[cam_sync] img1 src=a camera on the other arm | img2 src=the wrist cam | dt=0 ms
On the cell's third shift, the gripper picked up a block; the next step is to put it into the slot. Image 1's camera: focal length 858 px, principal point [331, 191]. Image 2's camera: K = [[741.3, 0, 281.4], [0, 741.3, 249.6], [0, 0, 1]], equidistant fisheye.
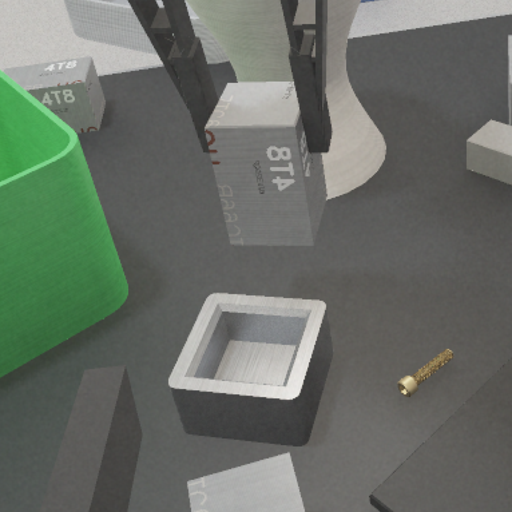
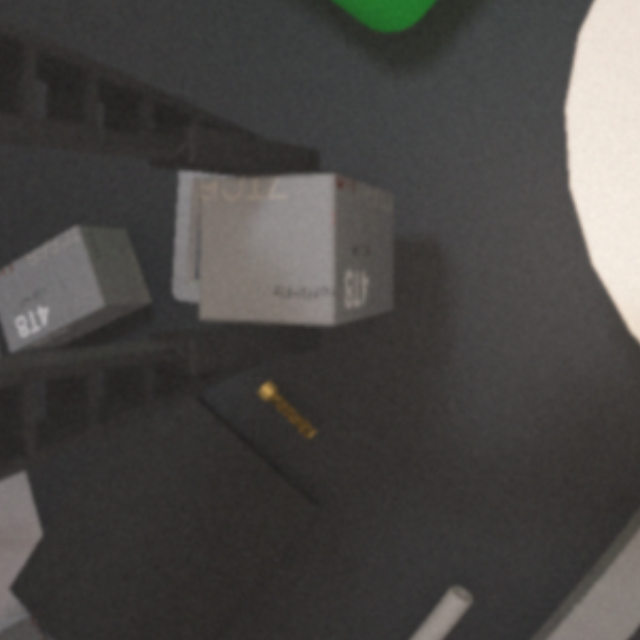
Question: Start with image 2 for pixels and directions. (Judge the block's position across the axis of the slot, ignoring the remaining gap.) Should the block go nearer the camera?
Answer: No
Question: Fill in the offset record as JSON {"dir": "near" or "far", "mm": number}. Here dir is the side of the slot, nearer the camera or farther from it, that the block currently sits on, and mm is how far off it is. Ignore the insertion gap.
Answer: {"dir": "near", "mm": 39}
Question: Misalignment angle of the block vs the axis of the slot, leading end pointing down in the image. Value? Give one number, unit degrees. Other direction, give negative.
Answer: 0
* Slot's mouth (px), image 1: [249, 342]
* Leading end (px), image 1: [280, 220]
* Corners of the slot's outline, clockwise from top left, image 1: [221, 307], [304, 313], [281, 381], [192, 372]
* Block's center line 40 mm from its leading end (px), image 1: [263, 122]
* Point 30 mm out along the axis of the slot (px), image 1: [233, 274]
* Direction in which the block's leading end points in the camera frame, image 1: [0.11, 0.81, 0.57]
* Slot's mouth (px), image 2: [237, 234]
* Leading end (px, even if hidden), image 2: [338, 251]
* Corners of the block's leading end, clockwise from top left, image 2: [288, 198], [391, 196], [390, 307], [287, 304]
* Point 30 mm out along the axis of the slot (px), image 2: [186, 230]
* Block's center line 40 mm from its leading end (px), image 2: [278, 249]
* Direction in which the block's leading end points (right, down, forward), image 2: [0.38, 0.01, 0.93]
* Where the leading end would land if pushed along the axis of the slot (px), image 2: [361, 252]
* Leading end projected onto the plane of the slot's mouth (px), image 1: [288, 263]
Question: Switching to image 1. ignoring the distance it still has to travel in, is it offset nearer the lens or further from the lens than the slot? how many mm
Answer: further from the lens, 35 mm
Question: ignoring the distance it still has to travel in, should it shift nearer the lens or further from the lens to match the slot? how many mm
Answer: nearer the lens, 35 mm
